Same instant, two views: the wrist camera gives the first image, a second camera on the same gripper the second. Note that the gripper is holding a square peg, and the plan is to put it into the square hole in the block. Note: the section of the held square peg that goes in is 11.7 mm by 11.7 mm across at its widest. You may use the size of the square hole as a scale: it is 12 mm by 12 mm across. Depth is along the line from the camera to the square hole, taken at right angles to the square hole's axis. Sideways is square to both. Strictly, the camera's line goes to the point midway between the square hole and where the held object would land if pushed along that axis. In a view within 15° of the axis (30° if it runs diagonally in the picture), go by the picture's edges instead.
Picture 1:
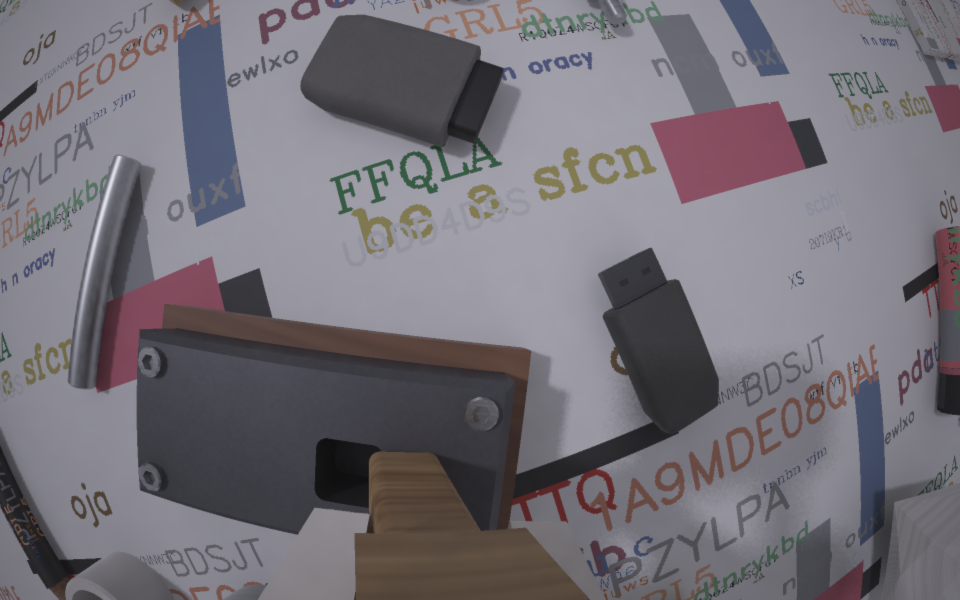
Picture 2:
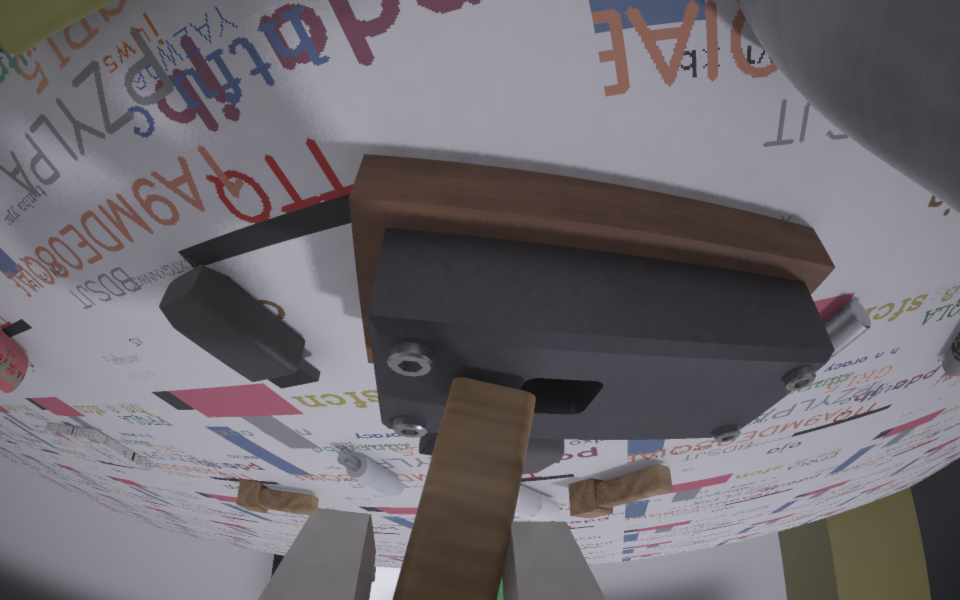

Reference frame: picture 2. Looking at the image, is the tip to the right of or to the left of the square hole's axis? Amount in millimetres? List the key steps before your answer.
Tip at (490, 402), square hole at (556, 397)
Gap along the axis ≈ 1.3 mm
Pushed straight in, it lands at (491, 394)
Its miss has a component of 65.1 px to the left
Scale that way ≈ 6.76 px/mm
Offset = 65.1 / 6.76 = 9.6 mm
So: Left, 9.6 mm

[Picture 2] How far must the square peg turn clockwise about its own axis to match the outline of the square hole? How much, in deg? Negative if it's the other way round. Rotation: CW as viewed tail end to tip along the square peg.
+3

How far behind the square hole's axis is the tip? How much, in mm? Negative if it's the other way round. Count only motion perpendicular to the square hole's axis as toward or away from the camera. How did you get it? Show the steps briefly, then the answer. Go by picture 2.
Picture 2: tip at (490, 402), square hole at (556, 397)
Picture 1: tip at (403, 484), square hole at (348, 473)
Let g be the gap along the axis, d the offset away from picture 2's camera, and s the offset to the right in picture 2
s ≈ -9.6 mm
In picture 2 it looks -0.1 mm out along the axis: 0.91 g + 0.42 d + 0.03 s = -0.1
In picture 1 it looks -3.7 mm out along the axis: 0.4 g - 0.69 d + 0.6 s = -3.7
Solving: g = 1.3 mm, d = -2.3 mm
So: -2.3

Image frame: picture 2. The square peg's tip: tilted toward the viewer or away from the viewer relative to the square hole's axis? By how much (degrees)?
Away, 2°
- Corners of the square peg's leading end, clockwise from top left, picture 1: (369, 451), (439, 452), (436, 514), (368, 514)
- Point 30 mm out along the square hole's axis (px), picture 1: (294, 555)
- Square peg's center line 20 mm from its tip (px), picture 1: (419, 537)
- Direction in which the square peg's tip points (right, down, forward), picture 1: [-0.25, 0.05, 0.97]
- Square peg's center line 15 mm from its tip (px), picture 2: (468, 501)
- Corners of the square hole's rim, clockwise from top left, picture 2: (526, 377), (607, 381), (580, 414), (509, 411)
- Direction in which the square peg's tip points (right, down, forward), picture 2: [0.21, -0.77, 0.61]
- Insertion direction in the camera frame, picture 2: [0.02, -0.79, 0.62]
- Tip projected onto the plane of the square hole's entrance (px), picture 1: (404, 481)
